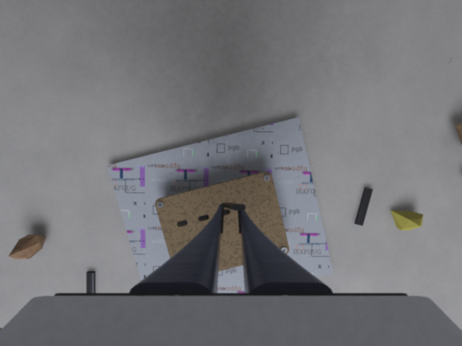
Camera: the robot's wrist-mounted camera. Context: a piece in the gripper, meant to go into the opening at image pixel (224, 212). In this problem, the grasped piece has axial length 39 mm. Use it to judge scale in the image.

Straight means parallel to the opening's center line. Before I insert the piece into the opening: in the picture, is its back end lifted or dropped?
Lifted

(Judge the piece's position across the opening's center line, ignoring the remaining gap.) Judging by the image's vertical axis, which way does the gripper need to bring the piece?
Down

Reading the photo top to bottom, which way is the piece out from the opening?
Toward the top

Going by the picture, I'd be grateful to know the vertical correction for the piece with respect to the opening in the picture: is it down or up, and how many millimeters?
Down, 12.0 mm

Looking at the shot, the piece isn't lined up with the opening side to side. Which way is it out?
Right

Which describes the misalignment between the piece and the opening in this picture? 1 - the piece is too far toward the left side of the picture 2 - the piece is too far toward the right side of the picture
2

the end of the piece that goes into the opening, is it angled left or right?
left

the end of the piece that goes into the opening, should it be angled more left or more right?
right

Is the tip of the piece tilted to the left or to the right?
The tip is tilted to the left.

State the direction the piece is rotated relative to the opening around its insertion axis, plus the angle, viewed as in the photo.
clockwise, 14°
